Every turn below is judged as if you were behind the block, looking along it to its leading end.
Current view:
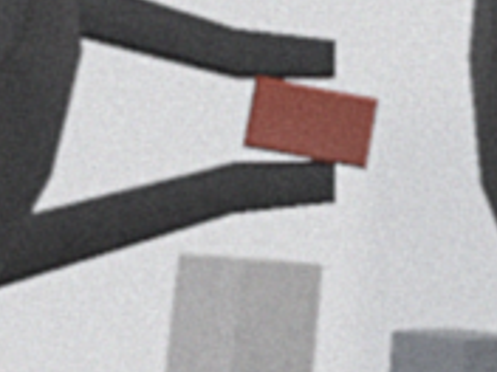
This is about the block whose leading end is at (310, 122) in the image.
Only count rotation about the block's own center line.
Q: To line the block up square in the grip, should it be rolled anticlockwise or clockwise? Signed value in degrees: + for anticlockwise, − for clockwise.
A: -10
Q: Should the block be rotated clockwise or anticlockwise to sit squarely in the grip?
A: Clockwise
